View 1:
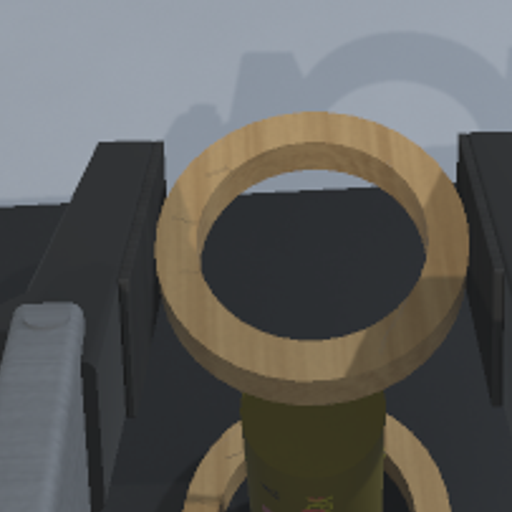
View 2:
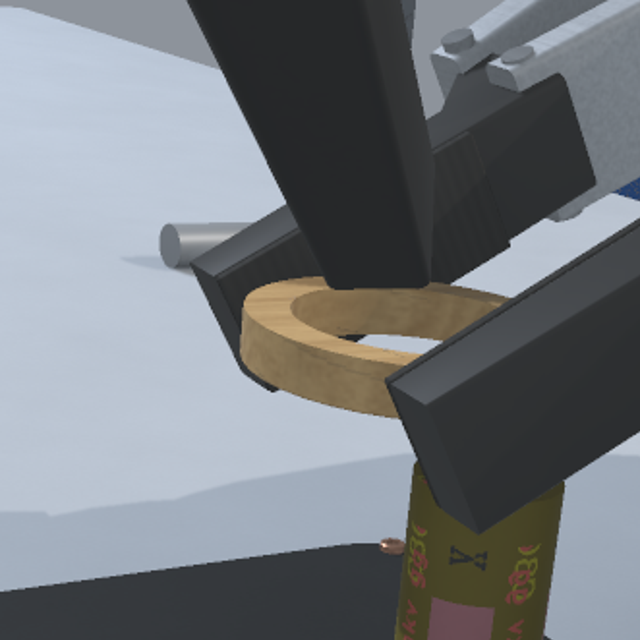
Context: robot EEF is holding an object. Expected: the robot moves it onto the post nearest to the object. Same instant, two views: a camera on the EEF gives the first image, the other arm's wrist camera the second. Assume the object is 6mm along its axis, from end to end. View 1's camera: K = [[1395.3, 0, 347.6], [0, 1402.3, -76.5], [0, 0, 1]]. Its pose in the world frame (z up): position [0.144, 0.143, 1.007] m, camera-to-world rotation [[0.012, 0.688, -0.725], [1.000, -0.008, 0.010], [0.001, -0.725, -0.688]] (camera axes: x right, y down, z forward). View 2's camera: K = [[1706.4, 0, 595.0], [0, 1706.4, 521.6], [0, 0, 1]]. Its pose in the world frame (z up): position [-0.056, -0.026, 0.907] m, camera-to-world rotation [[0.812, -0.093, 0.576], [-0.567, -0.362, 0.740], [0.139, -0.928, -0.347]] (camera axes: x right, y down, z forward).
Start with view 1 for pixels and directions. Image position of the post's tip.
(313, 406)
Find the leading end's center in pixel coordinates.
(313, 262)
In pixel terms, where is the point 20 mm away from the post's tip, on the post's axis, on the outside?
(310, 324)
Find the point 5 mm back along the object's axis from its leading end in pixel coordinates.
(312, 240)
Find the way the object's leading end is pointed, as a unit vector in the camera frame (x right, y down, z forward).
[0.00, 0.73, 0.69]
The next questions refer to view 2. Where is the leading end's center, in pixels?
(412, 369)
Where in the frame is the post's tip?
(489, 475)
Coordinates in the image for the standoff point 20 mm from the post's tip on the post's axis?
(509, 318)
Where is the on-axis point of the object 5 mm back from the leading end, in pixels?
(417, 328)
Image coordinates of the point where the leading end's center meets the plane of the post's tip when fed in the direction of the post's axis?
(400, 483)
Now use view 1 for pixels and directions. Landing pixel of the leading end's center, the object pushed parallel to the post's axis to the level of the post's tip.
(314, 320)
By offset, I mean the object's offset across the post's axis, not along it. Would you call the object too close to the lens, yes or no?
No
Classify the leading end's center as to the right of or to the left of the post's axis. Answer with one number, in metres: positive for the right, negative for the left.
+0.001
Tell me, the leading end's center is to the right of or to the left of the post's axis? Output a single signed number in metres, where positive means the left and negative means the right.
-0.001
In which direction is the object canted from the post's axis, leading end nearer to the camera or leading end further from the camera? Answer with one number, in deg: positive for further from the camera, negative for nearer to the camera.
0
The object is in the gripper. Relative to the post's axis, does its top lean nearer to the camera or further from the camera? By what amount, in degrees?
0°
